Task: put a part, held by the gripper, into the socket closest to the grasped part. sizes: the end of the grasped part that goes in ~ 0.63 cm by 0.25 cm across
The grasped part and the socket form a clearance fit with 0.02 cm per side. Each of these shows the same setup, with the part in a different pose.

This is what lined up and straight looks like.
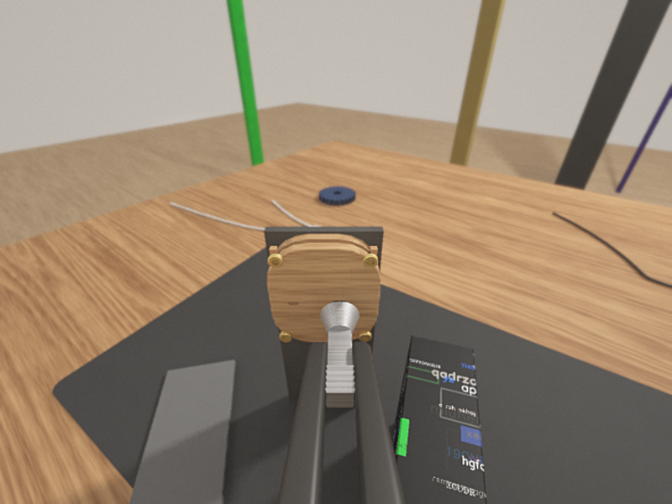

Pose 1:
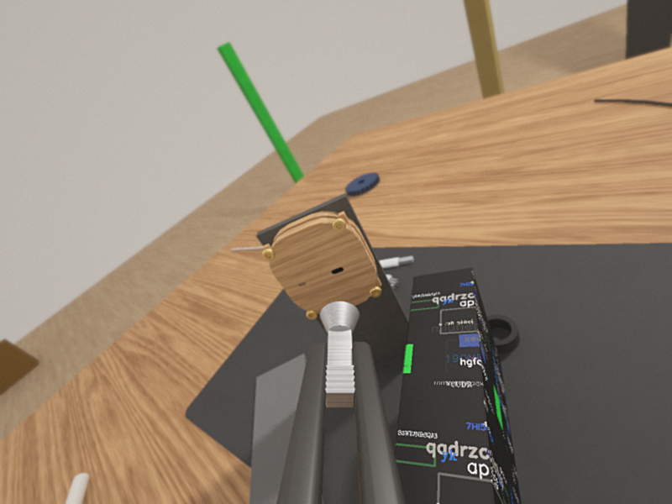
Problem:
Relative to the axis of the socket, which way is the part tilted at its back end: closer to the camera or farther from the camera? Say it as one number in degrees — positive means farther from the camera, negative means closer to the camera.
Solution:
0
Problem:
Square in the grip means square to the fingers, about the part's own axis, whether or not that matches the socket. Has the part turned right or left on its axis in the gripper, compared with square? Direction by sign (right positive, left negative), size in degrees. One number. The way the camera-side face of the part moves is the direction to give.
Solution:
0
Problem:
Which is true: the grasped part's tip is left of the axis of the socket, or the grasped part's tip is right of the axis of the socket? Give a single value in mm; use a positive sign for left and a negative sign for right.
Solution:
-1.0
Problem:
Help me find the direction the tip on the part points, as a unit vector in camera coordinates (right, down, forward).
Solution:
[0.00, -0.55, 0.84]

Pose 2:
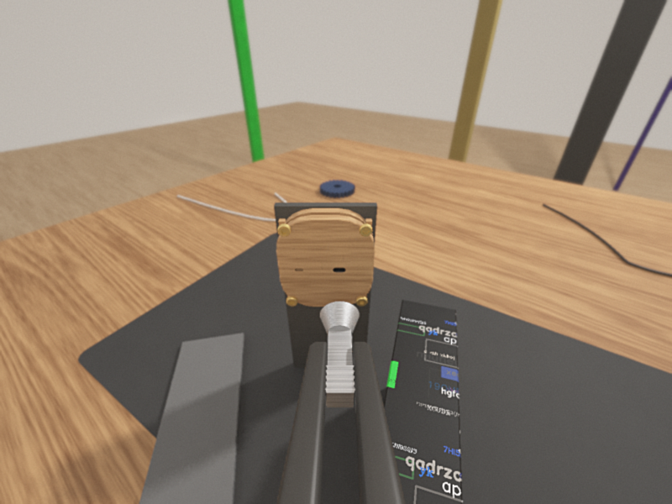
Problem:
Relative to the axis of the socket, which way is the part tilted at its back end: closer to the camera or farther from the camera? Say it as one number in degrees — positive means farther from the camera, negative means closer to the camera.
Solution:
0
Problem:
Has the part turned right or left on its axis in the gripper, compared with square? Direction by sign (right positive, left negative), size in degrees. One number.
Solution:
0
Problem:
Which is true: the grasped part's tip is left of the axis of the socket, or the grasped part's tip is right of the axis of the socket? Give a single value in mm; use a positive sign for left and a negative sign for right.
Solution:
0.0
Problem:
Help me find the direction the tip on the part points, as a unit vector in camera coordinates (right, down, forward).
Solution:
[0.00, -0.55, 0.83]

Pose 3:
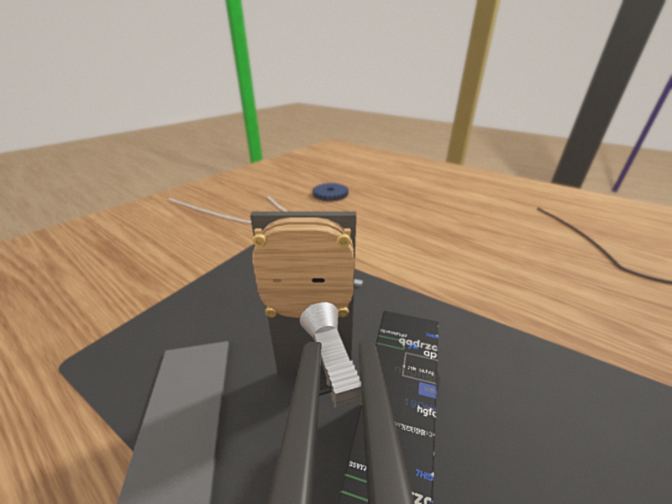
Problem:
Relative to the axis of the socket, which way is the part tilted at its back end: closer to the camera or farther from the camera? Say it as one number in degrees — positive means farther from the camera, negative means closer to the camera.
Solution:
-2
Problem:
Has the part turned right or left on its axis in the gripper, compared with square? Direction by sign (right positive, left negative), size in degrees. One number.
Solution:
0
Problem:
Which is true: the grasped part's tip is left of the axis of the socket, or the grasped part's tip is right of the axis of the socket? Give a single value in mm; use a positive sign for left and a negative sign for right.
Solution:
+0.4
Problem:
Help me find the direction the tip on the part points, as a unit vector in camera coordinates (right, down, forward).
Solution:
[-0.30, -0.52, 0.80]

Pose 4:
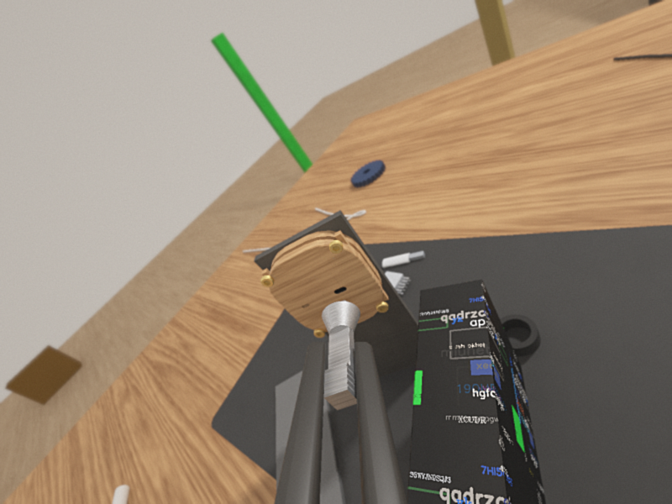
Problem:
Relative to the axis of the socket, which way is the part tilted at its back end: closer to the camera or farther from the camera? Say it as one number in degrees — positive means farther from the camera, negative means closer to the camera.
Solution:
-3
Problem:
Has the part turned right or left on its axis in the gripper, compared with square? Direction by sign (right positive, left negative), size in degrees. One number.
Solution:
-31
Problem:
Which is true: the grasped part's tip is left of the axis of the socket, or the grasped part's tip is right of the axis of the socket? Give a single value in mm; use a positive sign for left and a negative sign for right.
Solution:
-0.2
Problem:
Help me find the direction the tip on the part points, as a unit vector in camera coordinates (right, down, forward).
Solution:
[0.00, -0.55, 0.84]
